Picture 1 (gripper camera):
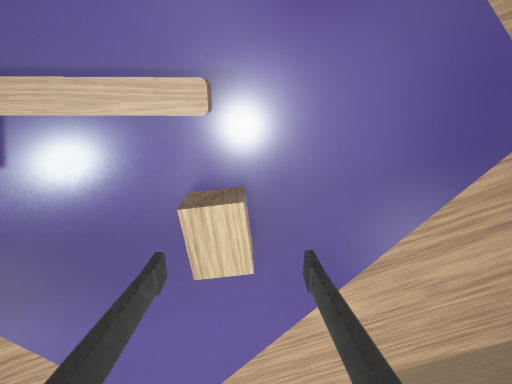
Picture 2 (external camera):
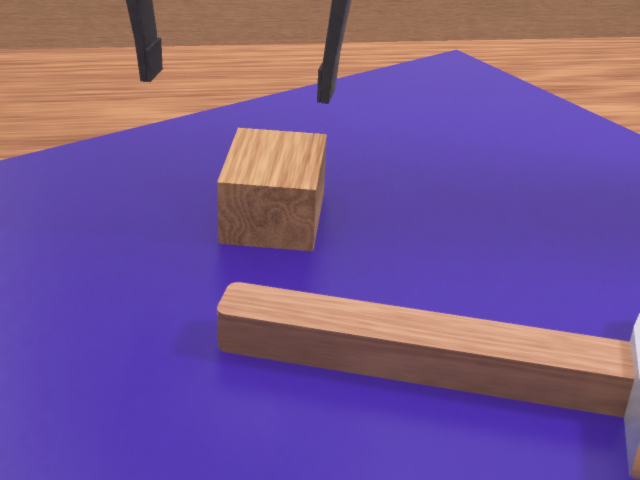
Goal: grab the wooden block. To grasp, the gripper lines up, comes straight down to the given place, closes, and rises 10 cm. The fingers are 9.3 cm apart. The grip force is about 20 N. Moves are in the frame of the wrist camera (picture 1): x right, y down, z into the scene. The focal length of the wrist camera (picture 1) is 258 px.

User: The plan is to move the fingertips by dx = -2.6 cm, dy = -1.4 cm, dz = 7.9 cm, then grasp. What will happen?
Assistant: It's held firmly, and lifts cleanly.

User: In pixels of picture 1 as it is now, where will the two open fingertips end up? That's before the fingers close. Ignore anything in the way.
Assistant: [167, 227] and [262, 226]

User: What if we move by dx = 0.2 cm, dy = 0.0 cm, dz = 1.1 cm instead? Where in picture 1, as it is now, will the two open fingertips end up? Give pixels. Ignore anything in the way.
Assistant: [175, 259] and [304, 258]

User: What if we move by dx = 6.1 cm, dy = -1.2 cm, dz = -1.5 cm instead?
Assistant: [256, 252] and [405, 250]

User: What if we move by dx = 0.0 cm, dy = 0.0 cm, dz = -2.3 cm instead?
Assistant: [152, 275] and [310, 272]

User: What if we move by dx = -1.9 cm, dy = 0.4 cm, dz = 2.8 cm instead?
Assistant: [154, 259] and [272, 257]
